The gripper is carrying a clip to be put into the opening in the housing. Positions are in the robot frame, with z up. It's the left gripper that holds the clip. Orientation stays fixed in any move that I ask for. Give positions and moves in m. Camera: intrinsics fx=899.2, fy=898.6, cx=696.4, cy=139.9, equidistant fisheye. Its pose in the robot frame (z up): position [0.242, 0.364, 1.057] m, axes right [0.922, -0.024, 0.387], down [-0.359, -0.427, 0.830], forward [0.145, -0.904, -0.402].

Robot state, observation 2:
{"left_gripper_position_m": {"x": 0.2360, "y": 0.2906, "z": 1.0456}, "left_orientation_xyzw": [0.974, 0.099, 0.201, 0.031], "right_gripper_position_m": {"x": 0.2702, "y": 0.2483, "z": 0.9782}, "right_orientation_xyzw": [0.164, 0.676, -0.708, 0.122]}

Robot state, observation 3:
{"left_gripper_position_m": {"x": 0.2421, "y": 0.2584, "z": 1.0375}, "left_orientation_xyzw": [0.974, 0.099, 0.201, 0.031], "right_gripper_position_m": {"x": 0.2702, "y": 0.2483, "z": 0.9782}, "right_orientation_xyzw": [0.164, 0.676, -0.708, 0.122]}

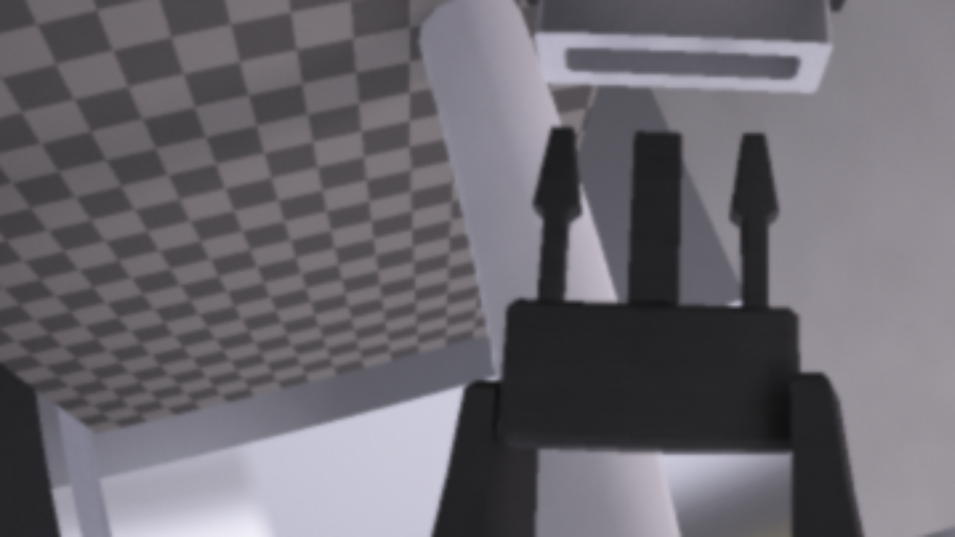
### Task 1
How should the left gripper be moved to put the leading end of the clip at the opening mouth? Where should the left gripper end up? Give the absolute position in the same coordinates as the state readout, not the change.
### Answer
{"x": 0.2495, "y": 0.2571, "z": 1.0277}

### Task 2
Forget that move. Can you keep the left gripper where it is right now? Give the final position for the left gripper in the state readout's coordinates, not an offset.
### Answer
{"x": 0.2421, "y": 0.2584, "z": 1.0375}

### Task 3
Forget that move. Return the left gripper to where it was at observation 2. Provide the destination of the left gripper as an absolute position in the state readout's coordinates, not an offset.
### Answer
{"x": 0.2360, "y": 0.2906, "z": 1.0456}
